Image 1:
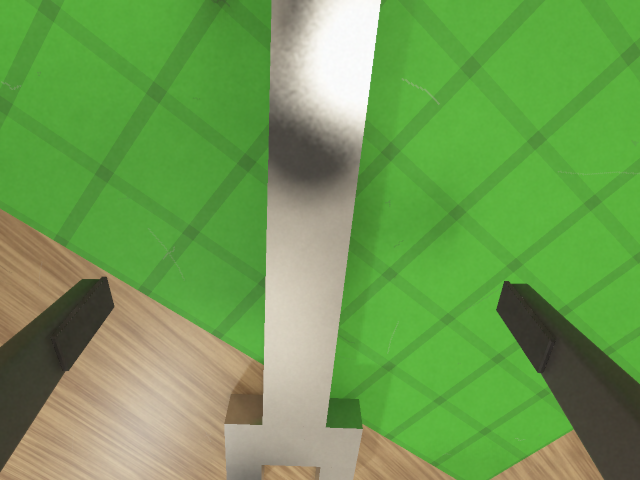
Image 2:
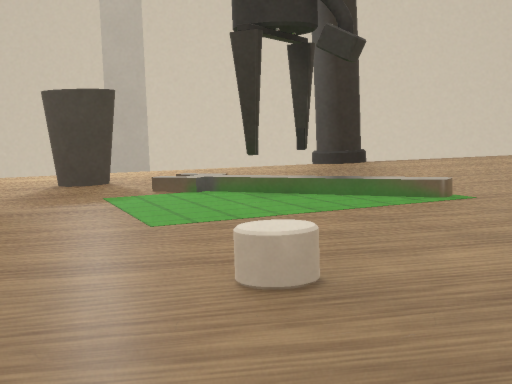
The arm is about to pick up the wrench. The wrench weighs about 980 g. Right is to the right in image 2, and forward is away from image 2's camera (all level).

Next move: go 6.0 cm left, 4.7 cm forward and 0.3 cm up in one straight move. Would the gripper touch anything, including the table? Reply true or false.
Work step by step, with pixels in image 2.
Path of the gripper's tip: (279, 152) to (219, 149)
Height above the table: 3.8 cm to 4.1 cm
Nothing is in the way.
Answer: false
